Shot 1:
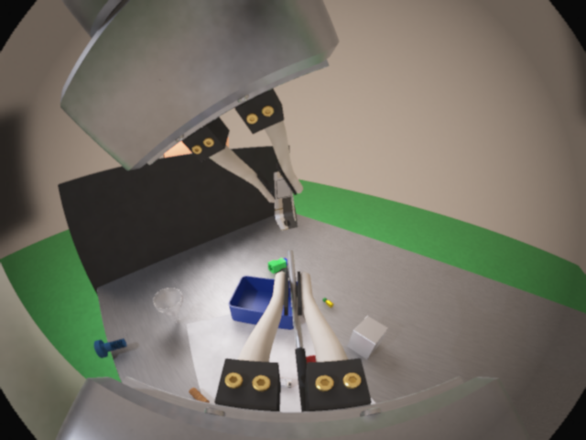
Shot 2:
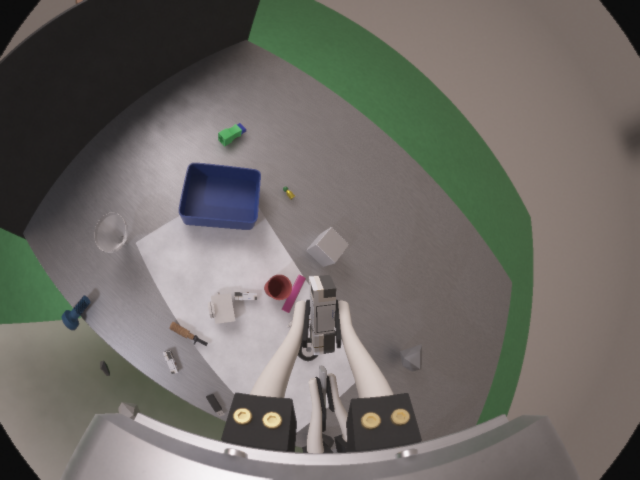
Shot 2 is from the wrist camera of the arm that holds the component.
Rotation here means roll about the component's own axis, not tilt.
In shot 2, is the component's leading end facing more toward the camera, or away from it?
away
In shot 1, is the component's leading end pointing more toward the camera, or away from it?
toward
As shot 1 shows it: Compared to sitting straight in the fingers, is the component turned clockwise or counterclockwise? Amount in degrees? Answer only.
clockwise, 11.5°
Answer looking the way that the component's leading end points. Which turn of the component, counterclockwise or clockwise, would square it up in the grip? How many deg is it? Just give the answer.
clockwise, 11.5°
